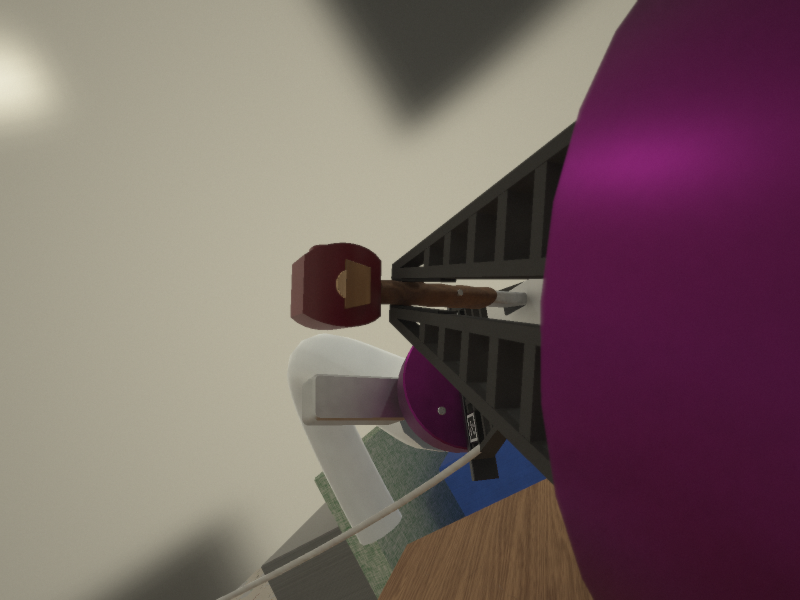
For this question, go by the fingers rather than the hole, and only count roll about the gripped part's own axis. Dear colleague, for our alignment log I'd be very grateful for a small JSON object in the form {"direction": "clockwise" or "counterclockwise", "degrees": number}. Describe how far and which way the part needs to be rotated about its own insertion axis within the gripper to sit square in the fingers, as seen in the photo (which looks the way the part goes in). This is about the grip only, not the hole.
{"direction": "clockwise", "degrees": 7.6}

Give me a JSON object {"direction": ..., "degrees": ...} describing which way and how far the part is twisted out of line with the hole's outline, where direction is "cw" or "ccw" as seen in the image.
{"direction": "cw", "degrees": 15.3}

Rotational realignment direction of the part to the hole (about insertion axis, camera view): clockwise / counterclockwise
counterclockwise

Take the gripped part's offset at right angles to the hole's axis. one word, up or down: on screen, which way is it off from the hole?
up
